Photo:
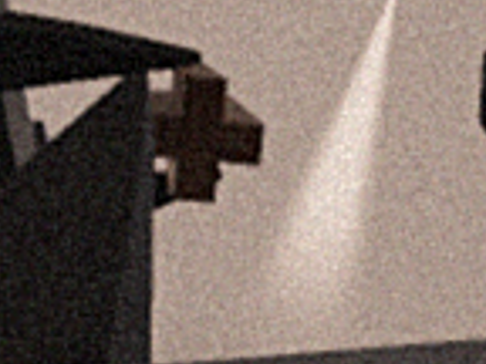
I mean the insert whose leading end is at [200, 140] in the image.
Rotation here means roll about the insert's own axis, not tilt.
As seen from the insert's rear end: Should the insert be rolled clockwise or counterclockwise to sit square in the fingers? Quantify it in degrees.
clockwise, 16 degrees
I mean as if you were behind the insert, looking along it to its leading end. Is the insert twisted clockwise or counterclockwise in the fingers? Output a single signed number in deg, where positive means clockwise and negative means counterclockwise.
-16
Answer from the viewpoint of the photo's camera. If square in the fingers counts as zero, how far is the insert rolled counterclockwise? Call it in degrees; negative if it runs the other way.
-16
